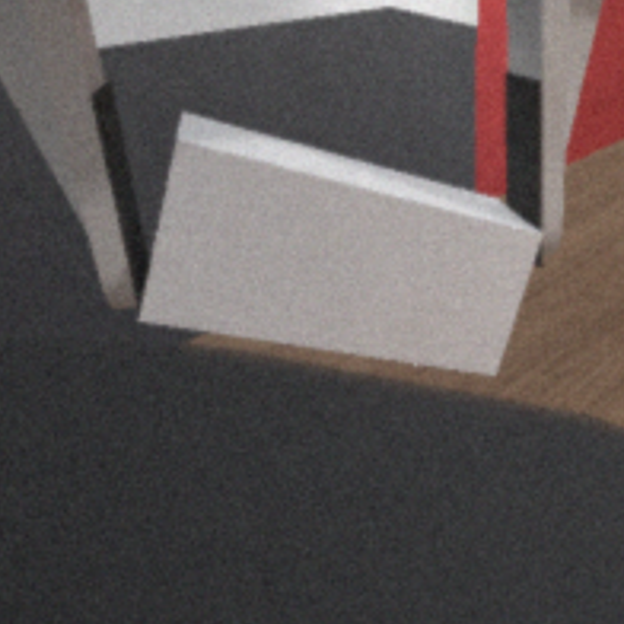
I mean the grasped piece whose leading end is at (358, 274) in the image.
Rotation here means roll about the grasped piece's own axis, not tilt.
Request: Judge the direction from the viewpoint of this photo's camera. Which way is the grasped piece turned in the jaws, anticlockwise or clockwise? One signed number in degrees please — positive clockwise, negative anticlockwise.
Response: 20
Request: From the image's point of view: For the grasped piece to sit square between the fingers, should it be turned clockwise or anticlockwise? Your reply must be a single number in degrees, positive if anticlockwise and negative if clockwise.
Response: 20
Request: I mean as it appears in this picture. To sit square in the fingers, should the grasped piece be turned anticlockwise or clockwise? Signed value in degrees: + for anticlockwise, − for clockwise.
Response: 20
